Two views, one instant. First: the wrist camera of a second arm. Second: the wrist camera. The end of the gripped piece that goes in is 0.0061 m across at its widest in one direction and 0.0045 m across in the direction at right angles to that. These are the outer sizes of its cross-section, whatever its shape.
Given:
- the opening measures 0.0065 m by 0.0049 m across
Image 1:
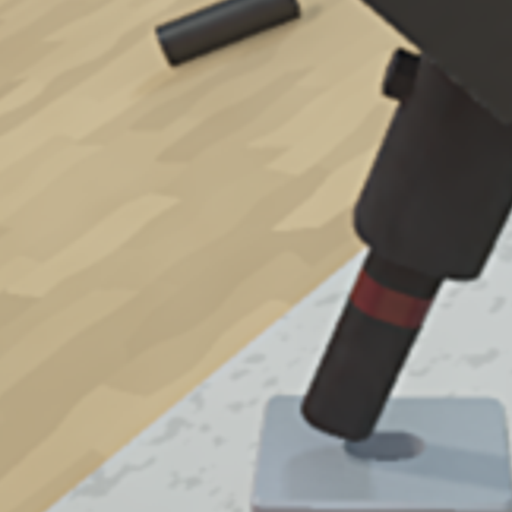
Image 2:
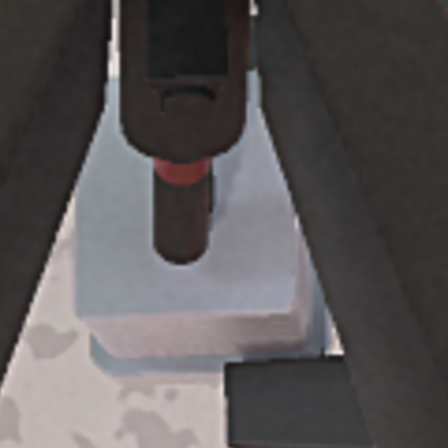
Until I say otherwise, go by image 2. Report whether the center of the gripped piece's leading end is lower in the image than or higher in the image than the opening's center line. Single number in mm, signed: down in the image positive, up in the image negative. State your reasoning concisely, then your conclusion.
Tip at [180, 232], opening at [184, 191]
Gap along the axis ≈ 2.0 mm
Pushed straight in, it lands at [183, 238]
Its miss has a component of 47.3 px down in the image
Scale that way ≈ 12.56 px/mm
Offset = 47.3 / 12.56 = 3.8 mm
Final answer: +3.8
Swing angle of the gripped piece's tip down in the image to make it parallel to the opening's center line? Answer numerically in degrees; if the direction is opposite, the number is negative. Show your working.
Tip at [180, 232]
20 mm back along its center line: [183, 78]
If it were straight, that would be at [148, 172]
The difference has a component of 98.4 px up in the image
At about 13.8 px/mm, that's 98.4 / 13.8 = 7.1 mm
Its rear end leans asin(7.1 / 20) = 21° that way, so its tip points down in the image
Final answer: -21
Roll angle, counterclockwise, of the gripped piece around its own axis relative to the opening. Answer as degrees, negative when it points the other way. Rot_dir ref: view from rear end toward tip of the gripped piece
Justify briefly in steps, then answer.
Across its tip, its midline runs from [152, 233] to [209, 232]
Matched to the opening, that would run from [152, 232] to [209, 233]
So it's rolled about 1° counterclockwise
Final answer: +1
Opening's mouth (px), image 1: [384, 445]
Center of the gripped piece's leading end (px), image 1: [335, 421]
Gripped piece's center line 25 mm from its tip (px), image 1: [460, 145]
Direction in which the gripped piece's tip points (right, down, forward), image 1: [-0.37, 0.76, 0.53]
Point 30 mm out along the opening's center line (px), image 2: [134, 88]
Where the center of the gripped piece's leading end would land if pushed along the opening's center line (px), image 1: [335, 444]
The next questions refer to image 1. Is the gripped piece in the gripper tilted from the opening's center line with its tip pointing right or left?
Left
